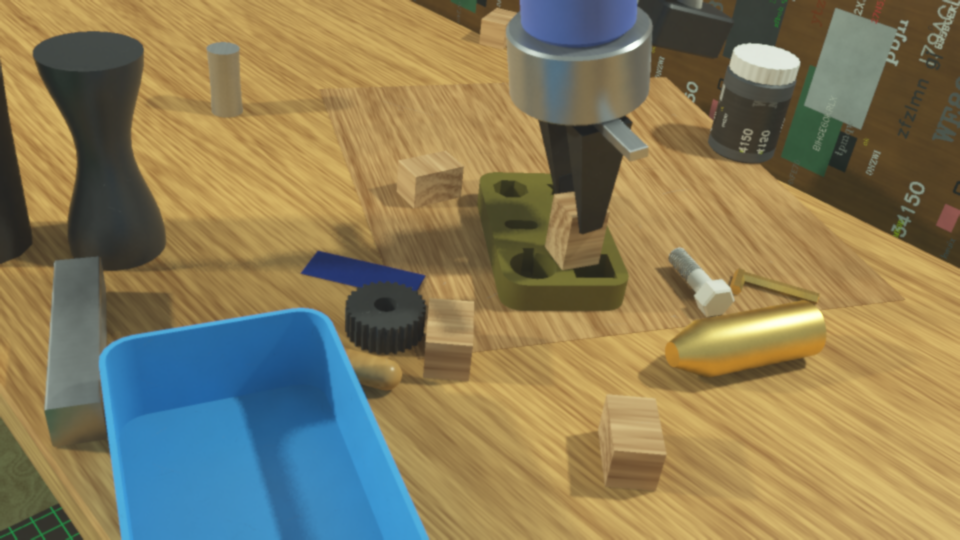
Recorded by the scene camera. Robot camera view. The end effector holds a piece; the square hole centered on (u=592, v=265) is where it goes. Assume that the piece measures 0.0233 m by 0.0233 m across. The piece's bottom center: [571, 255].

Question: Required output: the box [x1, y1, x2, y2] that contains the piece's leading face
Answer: [544, 240, 598, 270]

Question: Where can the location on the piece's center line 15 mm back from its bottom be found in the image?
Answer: [575, 234]

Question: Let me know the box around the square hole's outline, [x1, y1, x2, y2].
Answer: [567, 253, 617, 278]

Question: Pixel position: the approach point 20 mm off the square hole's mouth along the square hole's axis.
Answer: [598, 236]

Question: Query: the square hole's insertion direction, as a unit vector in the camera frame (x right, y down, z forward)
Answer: [-0.10, 0.82, 0.57]

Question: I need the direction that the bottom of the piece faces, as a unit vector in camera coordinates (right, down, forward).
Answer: [-0.10, 0.79, 0.61]

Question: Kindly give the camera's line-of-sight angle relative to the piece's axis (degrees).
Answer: 55

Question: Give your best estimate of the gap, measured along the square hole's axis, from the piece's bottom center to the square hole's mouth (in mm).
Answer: 2

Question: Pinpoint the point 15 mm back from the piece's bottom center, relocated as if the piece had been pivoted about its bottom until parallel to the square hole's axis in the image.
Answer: [575, 233]

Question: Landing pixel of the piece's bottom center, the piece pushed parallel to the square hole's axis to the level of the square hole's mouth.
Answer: [570, 257]

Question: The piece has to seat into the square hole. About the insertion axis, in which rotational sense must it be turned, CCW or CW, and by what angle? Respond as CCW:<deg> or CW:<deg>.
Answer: CW:15

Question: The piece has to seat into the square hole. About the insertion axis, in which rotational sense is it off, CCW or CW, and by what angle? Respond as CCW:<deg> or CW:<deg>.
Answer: CCW:15

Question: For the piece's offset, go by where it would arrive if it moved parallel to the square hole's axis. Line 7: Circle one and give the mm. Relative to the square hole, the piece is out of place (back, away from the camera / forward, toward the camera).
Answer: Back, away from the camera, 4 mm

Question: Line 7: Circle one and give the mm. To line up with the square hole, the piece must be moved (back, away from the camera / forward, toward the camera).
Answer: Forward, toward the camera, 4 mm

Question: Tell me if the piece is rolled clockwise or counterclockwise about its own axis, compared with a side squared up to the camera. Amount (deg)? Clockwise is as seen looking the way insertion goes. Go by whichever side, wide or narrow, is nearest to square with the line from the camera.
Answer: 33° counterclockwise
